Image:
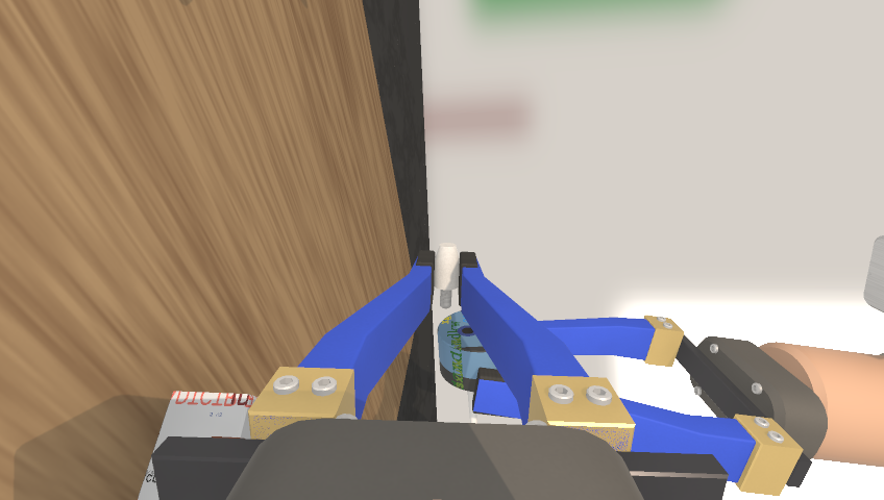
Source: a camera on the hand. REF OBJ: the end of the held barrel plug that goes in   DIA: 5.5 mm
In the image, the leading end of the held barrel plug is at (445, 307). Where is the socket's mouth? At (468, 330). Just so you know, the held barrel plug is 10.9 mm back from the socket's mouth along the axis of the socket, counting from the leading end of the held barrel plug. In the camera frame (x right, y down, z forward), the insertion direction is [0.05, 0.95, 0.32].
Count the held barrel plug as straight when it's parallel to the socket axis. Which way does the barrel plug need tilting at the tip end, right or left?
Right
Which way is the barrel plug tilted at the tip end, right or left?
Left
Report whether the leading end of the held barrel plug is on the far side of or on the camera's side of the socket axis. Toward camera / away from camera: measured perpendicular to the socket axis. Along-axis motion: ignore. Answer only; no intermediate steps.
Far side
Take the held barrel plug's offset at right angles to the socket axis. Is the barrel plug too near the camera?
No
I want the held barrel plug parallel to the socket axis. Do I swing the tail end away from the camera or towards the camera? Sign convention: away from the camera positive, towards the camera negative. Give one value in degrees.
-3
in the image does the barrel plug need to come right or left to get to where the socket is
right
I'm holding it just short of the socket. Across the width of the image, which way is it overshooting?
To the left.
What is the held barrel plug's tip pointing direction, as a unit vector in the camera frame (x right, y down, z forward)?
[-0.03, 0.96, 0.27]
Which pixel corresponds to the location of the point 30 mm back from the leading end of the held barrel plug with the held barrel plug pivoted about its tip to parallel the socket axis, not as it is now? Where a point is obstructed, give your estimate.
(441, 248)
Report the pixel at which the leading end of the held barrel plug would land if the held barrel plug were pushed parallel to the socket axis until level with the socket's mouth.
(446, 327)
